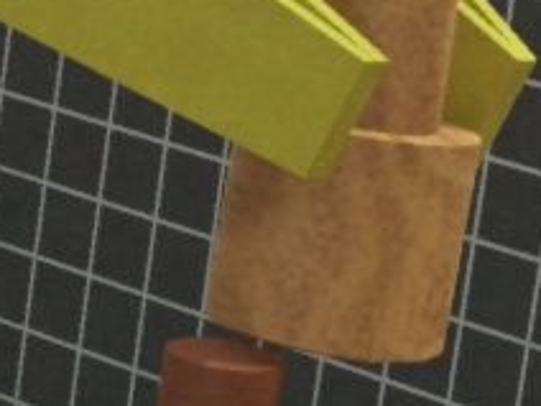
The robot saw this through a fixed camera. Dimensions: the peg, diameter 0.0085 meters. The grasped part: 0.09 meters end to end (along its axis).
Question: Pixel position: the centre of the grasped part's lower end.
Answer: (322, 331)

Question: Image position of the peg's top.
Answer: (224, 354)

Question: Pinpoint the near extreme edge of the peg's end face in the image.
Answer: (221, 368)

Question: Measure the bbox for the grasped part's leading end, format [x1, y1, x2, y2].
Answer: [204, 300, 441, 364]

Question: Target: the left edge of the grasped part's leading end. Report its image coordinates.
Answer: (203, 310)

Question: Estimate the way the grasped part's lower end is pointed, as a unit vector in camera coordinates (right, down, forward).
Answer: [-0.17, 0.97, 0.16]

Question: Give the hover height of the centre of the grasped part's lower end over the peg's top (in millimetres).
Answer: 0.6 mm

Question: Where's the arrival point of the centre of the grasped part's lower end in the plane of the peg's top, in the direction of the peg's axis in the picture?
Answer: (321, 338)

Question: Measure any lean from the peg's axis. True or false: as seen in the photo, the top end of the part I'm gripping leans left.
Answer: False

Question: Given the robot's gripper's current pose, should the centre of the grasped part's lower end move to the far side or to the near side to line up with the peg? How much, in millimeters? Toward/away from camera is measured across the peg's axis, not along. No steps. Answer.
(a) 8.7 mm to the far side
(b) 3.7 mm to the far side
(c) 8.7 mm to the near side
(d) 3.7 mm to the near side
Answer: c

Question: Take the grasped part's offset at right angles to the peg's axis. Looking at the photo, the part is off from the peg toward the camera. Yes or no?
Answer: No

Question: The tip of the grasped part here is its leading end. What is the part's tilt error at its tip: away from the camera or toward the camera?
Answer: The tip is off by 2.2° toward the camera.
